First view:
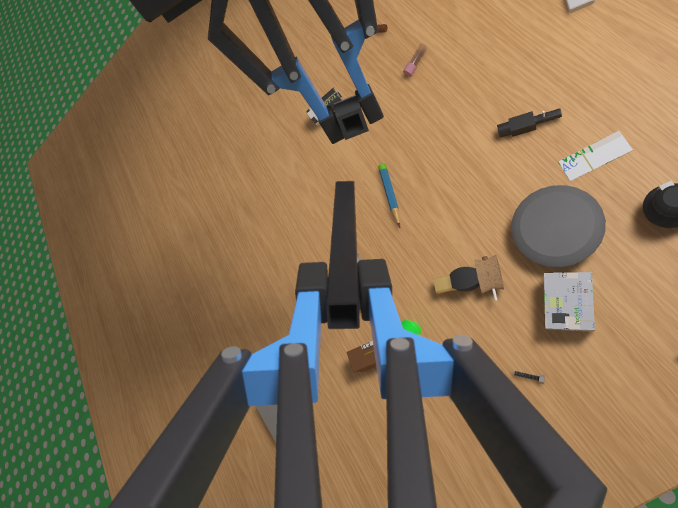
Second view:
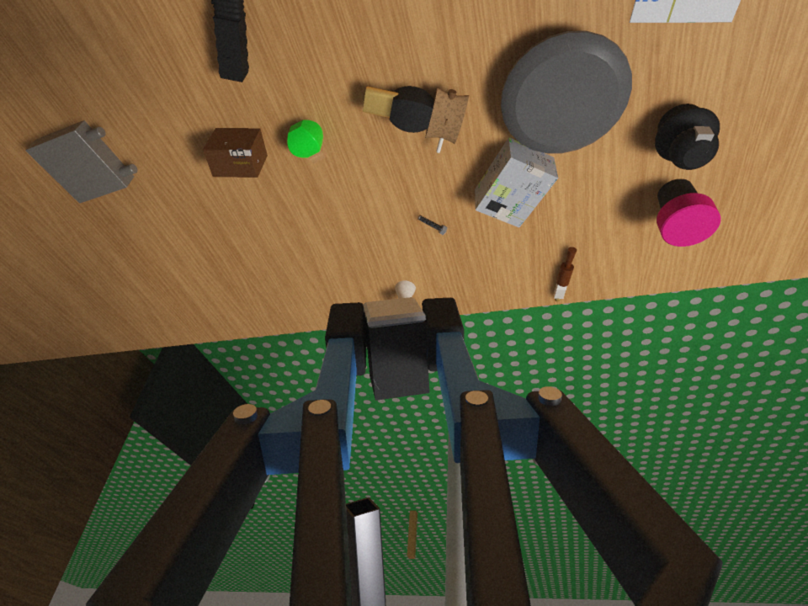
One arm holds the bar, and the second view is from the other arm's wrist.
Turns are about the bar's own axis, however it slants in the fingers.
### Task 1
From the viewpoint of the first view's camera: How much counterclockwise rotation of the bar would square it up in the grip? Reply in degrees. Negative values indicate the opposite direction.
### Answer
0.3
